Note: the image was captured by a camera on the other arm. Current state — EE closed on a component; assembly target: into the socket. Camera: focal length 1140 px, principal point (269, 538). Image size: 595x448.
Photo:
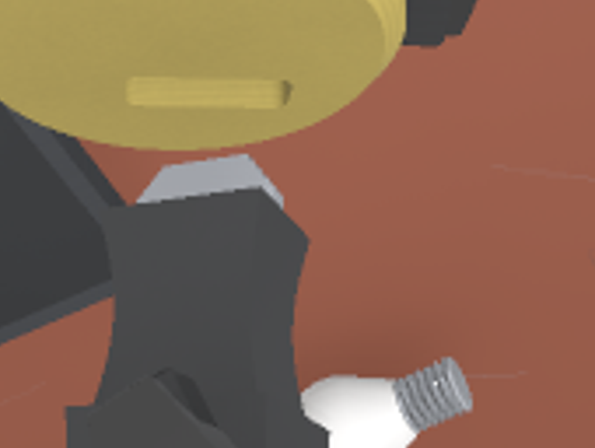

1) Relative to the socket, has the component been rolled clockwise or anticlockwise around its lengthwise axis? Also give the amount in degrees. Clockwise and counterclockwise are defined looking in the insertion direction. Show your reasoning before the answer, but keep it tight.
Across its tip, its midline runs from (167, 171) to (251, 159)
Matched to the socket, that would run from (162, 162) to (254, 168)
So it's rolled about 27° anticlockwise
Final answer: anticlockwise, 27°

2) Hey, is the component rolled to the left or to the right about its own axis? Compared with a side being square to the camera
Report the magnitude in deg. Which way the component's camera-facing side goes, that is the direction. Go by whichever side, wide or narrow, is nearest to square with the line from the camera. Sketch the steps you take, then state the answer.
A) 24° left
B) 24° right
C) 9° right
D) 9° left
Across its tip, its midline runs from (167, 171) to (251, 159)
Square to the camera, that would run from (162, 163) to (255, 167)
So it's rolled about 24° to the left
Final answer: A

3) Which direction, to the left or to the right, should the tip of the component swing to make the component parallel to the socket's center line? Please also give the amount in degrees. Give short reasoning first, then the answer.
Tip at (209, 165)
20 mm back along its center line: (204, 354)
If it were straight, that would be at (215, 354)
The difference has a component of 10.7 px to the left
At about 9.82 px/mm, that's 10.7 / 9.82 = 1.1 mm
Its back end leans asin(1.1 / 20) = 3° that way, so its tip points to the right
Final answer: left, 3°

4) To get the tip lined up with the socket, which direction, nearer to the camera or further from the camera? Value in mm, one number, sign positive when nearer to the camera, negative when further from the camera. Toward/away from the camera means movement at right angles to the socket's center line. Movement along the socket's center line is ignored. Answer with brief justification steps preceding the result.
Tip at (209, 165), socket at (207, 93)
Gap along the axis ≈ 8.7 mm
Pushed straight in, it lands at (206, 85)
Its miss has a component of 8.1 px nearer to the camera
Scale that way ≈ 4.61 px/mm
Offset = 8.1 / 4.61 = 1.8 mm
Final answer: -1.8

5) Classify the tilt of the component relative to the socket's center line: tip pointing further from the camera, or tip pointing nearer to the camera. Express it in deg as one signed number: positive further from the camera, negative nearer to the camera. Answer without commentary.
1
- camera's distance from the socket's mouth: 13.0 cm
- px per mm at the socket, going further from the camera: 4.5
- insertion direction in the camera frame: [-0.04, -1.00, 0.09]
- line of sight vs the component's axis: 66°
